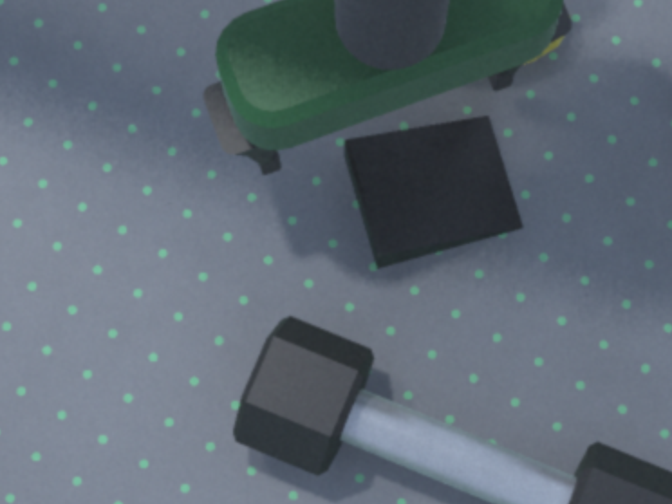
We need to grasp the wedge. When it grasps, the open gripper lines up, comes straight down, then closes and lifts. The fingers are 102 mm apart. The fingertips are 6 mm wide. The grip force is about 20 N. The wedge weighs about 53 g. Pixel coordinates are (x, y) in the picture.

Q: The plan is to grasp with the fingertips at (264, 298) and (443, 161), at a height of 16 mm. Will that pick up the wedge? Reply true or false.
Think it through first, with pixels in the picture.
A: Way in: clear.
The fingers overlap it by 11 mm from their tips.
They meet a corner or a slope.
That's too steep for friction to hold.
Answer: false
